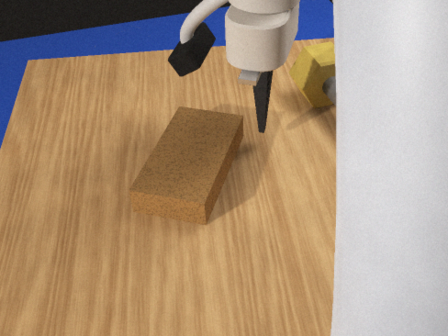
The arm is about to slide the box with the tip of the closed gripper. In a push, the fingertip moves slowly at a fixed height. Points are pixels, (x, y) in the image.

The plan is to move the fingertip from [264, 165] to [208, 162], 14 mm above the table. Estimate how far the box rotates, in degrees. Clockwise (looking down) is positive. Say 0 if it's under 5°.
0
